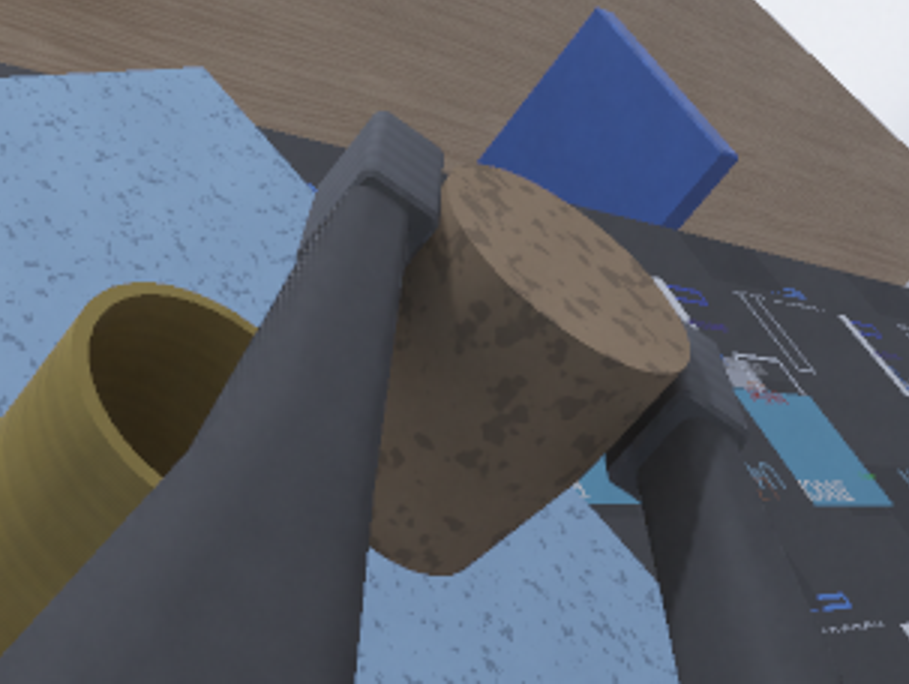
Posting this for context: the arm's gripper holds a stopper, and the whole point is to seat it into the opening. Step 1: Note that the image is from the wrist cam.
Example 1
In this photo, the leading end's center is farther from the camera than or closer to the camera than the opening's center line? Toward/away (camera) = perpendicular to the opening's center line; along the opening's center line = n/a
Farther
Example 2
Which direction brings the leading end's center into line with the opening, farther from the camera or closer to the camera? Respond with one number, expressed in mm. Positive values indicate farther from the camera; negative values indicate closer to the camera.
-7
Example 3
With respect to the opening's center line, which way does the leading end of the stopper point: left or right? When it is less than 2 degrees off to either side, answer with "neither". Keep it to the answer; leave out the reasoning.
Right
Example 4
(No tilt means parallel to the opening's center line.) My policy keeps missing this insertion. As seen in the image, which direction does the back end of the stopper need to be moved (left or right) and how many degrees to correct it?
Right, 2 degrees
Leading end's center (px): x=395, y=485
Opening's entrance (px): x=212, y=397
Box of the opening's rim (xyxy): [89, 295, 326, 517]
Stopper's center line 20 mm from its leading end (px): x=507, y=340
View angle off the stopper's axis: 57 degrees
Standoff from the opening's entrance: 2 mm
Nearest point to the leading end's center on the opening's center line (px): x=226, y=380
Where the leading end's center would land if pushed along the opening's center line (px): x=381, y=502
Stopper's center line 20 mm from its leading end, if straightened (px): x=515, y=344
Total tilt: 3 degrees
